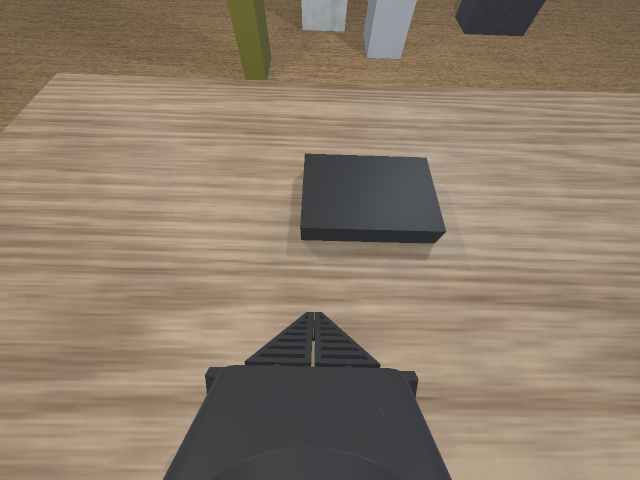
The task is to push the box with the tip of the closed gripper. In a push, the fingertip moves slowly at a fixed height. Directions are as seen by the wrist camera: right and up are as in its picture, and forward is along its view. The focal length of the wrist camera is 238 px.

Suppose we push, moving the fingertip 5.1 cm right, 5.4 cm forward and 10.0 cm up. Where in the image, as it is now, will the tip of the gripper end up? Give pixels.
[368, 194]

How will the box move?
It slides along with almost no turn.
